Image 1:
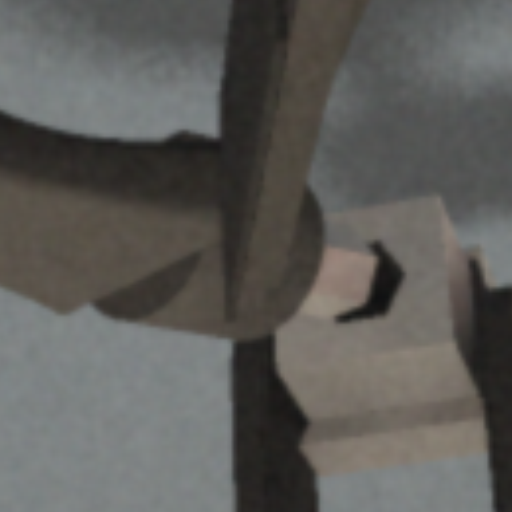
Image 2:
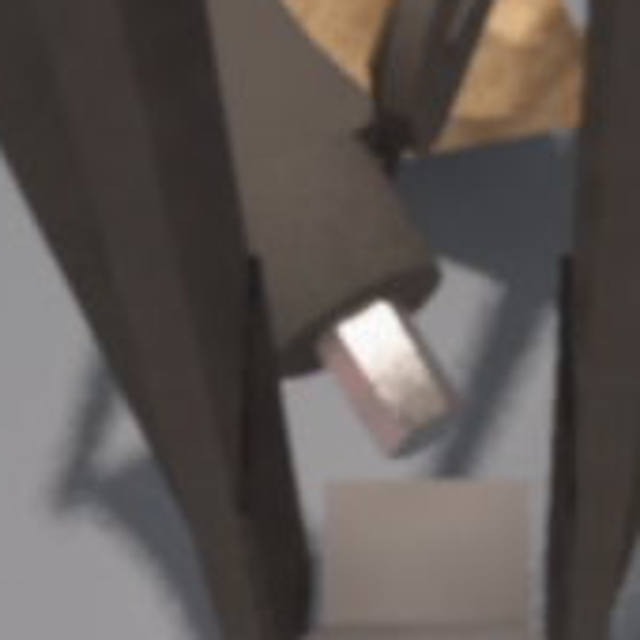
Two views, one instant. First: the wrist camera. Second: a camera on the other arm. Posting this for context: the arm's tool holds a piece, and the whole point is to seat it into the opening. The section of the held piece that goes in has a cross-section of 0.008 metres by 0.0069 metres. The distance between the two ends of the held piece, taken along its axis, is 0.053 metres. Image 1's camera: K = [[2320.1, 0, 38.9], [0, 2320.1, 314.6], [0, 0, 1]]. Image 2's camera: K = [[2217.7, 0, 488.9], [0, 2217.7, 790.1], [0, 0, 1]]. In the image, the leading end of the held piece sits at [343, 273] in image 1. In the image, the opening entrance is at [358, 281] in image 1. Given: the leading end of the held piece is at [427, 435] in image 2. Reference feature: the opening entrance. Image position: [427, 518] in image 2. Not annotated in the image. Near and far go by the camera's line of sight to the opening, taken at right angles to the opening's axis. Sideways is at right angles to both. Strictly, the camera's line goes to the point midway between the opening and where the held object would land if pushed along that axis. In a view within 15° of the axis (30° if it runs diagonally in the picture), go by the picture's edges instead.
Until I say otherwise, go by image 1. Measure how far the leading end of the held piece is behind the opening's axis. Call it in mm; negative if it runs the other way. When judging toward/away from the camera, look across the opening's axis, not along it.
-2.0
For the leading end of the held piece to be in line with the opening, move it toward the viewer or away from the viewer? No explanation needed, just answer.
Away
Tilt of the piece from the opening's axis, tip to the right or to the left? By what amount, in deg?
32 degrees right
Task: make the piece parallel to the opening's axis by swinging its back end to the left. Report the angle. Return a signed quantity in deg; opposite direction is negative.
-32
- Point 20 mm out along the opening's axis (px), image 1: [304, 176]
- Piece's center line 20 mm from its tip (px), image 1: [171, 237]
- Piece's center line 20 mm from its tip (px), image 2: [299, 229]
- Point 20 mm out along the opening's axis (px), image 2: [429, 295]
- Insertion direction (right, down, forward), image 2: [0.00, 0.96, -0.29]
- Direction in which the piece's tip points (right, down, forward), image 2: [0.52, 0.85, -0.11]
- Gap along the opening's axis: 6.2 mm
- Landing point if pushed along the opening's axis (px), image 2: [426, 507]
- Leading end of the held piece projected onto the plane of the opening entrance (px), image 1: [359, 303]
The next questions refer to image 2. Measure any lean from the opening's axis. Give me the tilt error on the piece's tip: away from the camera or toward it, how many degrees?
Away from the camera, 9°
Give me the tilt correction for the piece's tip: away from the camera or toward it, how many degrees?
Toward the camera, 9°
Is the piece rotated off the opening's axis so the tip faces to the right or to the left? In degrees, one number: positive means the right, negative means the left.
+31
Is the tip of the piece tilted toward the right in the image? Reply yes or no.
yes
